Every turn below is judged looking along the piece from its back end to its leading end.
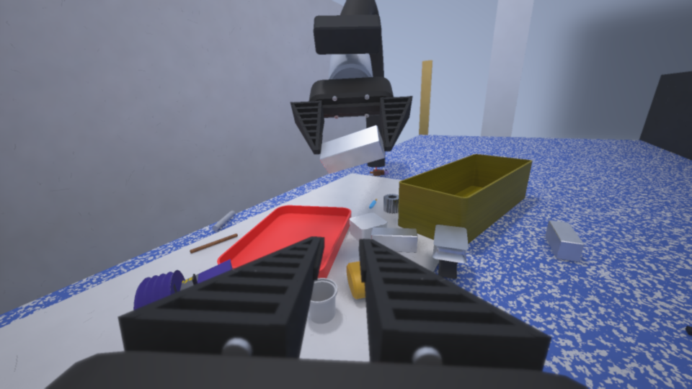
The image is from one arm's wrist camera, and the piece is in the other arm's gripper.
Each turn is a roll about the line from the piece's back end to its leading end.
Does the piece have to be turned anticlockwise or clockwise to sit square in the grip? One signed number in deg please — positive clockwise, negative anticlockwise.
-19
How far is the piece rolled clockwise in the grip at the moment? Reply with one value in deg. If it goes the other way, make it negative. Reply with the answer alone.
19
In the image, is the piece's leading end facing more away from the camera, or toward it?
Toward
